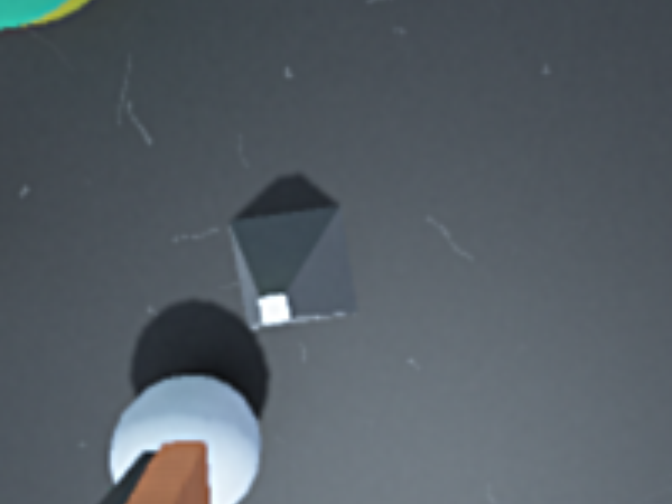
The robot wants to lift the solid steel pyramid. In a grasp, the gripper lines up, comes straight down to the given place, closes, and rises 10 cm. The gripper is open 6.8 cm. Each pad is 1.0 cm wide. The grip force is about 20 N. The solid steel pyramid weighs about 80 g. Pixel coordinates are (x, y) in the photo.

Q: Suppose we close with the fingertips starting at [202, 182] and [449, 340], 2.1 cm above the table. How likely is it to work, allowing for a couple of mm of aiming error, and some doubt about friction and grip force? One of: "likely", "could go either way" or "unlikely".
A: unlikely
